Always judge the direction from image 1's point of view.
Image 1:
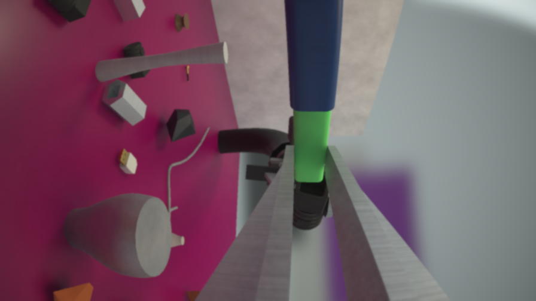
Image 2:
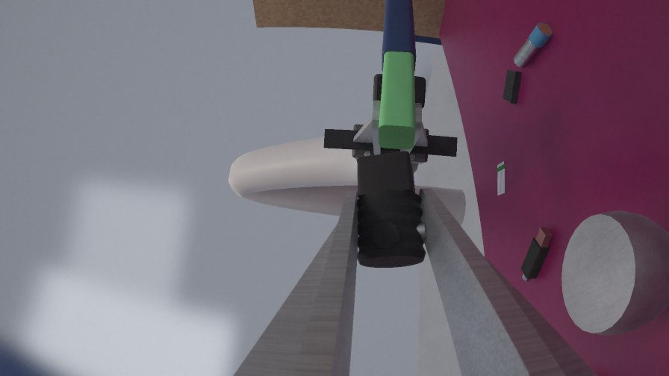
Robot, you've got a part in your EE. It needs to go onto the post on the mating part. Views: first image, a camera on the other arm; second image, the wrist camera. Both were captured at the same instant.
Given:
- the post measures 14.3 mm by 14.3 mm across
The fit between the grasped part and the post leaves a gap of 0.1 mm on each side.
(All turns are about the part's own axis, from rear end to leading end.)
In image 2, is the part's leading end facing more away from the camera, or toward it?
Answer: away

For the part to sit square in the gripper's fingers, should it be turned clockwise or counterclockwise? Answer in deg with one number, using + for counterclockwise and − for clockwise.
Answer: 11

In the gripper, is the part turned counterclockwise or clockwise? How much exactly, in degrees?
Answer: clockwise, 11°
